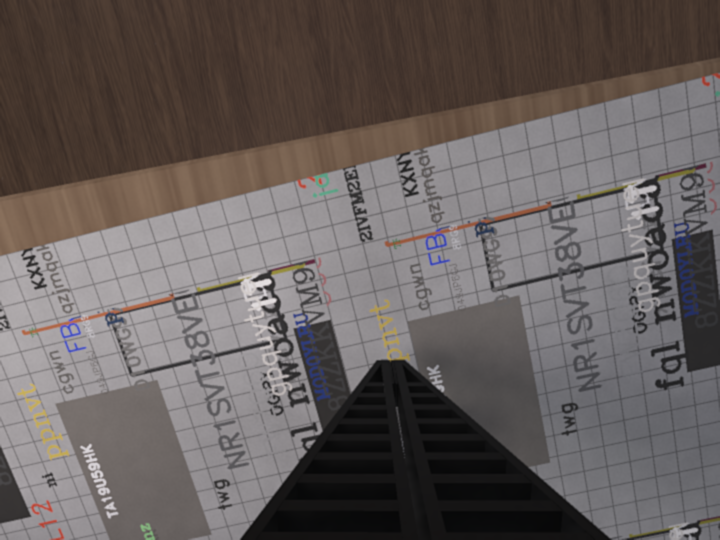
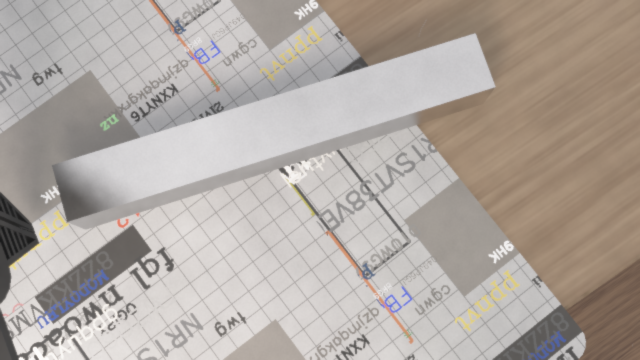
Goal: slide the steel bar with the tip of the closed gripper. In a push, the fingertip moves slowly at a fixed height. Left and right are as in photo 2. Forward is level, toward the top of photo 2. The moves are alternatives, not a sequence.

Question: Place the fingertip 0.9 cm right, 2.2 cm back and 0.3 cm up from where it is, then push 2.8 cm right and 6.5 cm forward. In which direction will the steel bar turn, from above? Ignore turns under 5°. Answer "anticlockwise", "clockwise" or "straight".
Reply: clockwise

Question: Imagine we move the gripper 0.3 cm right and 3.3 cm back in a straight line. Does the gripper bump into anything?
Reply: No

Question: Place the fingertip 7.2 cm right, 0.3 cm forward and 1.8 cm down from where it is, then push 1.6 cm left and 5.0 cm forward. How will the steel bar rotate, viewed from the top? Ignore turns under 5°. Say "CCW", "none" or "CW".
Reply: CW

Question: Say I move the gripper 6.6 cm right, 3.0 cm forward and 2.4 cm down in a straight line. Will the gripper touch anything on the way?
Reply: Yes.

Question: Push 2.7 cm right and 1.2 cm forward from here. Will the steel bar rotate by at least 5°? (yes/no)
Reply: no

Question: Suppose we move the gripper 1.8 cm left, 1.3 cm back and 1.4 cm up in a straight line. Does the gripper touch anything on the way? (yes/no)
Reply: no
